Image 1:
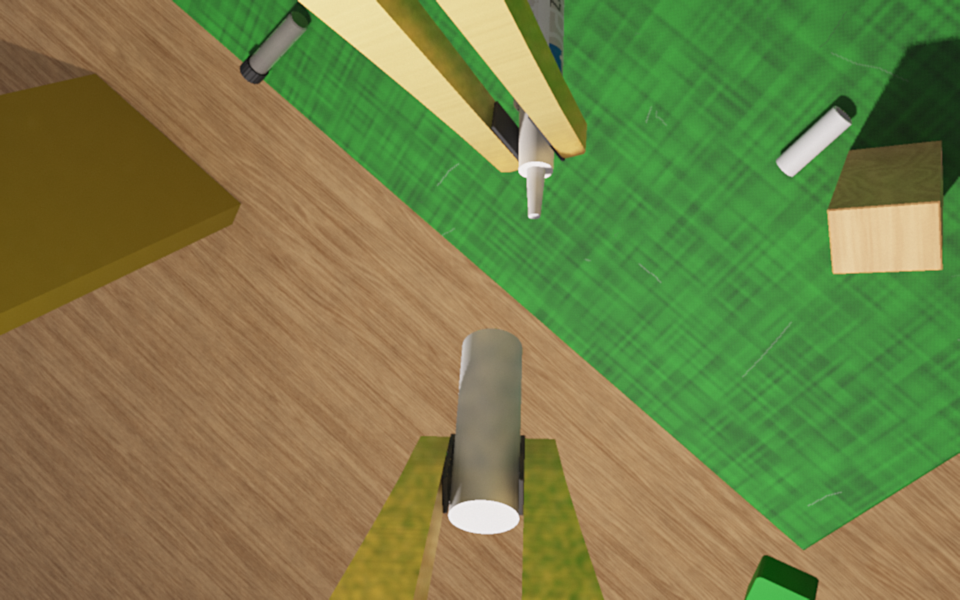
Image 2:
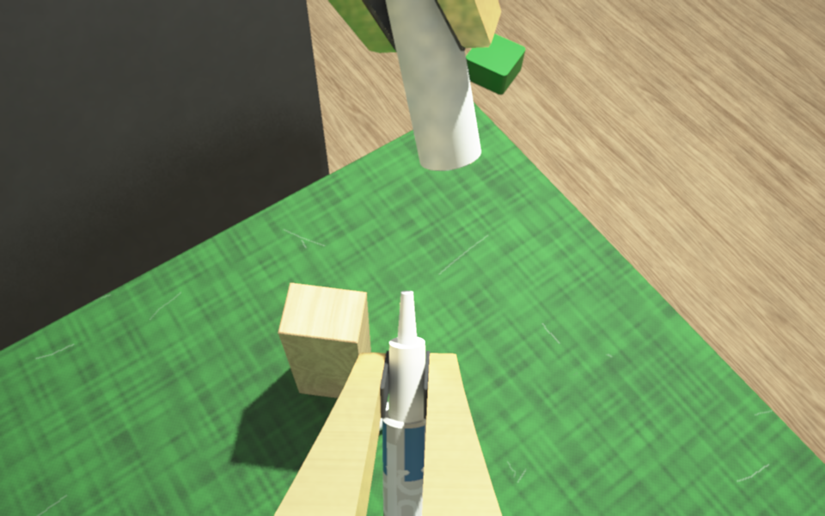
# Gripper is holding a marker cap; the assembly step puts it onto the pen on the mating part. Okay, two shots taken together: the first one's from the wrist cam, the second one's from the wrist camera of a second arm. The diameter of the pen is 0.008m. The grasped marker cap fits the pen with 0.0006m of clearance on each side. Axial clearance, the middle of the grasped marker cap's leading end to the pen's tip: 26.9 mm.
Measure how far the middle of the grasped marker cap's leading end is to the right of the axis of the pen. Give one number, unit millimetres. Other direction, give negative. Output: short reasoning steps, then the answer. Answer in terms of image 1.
Leading end at (492, 346), pen at (534, 216)
Gap along the axis ≈ 26.9 mm
Pushed straight on, it lands at (498, 223)
Its miss has a component of 36.1 px to the left
Scale that way ≈ 4.84 px/mm
Offset = 36.1 / 4.84 = 7.5 mm
So: -7.5

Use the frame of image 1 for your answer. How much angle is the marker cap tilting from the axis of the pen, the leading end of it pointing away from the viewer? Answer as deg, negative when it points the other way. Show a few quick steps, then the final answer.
If it were straight, the marker cap would be seen about 73° from end-on
It's seen about 51° from end-on
Its tail end leans 73 - 51 = 22° toward the viewer, so its leading end points away from the viewer
So: 22

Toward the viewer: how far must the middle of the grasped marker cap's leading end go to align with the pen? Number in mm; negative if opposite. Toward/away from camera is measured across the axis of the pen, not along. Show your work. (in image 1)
Image 1: leading end at (492, 346), pen at (534, 216)
Image 2: leading end at (450, 157), pen at (406, 292)
Let g be the gap along the axis, d the offset away from image 1's camera, and s the offset to the right in image 1
s ≈ -7.4 mm
In image 1 it looks 25.8 mm out along the axis: 0.9 g + 0.44 d + 0.01 s = 25.8
In image 2 it looks 8.4 mm across the axis (right is positive): 0.53 d - 0.85 s = 8.4
Solving: g = 26.8 mm, d = 4.0 mm
So: 4.0
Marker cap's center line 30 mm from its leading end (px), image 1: (485, 482)
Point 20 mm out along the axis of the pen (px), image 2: (406, 193)
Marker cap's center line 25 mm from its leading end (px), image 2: (426, 26)
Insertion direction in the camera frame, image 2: [0.00, 0.97, 0.23]
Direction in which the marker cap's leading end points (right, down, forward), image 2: [0.20, 0.84, 0.51]
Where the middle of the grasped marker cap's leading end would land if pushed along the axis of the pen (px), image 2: (449, 292)

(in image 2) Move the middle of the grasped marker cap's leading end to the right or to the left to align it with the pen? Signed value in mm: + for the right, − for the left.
-8.4

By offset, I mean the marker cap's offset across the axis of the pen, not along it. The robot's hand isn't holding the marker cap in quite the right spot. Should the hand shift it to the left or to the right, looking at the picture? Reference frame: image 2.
It should shift it to the left.
